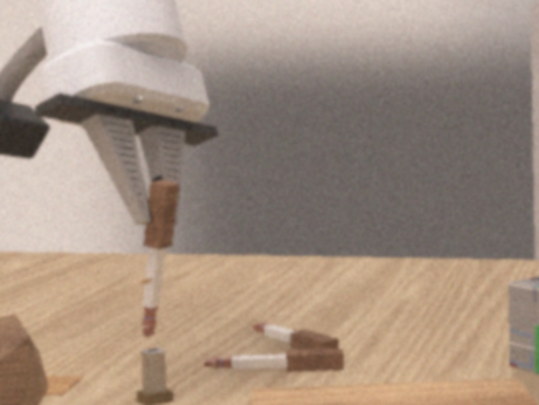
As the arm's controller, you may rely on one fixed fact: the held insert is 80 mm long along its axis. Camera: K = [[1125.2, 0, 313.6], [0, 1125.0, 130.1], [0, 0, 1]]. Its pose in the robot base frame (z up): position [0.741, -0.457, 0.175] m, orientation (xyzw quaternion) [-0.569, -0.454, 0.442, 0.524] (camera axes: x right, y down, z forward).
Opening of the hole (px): (153, 350)
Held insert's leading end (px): (147, 335)
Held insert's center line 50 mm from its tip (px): (158, 241)
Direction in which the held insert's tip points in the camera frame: [-0.13, 0.98, 0.13]
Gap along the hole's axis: 11.2 mm
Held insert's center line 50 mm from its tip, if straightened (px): (144, 238)
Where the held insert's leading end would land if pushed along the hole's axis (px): (148, 357)

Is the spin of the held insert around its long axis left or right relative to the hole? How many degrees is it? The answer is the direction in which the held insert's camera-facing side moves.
Unclear from this view: probably between 17° right and 77° right. A closer look or another angle would help.

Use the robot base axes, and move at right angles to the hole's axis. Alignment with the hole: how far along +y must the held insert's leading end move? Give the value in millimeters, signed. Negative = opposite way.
3.1

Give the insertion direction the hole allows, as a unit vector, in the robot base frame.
[0.00, 0.00, -1.00]

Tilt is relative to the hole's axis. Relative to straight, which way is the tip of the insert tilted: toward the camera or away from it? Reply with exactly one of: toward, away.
away

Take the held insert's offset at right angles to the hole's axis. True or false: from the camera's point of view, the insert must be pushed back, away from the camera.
True

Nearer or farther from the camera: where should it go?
farther

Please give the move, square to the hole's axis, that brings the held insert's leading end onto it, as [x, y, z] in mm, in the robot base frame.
[-13.7, 3.1, 0.0]

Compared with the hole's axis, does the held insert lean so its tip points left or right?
Left
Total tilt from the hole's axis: 10°
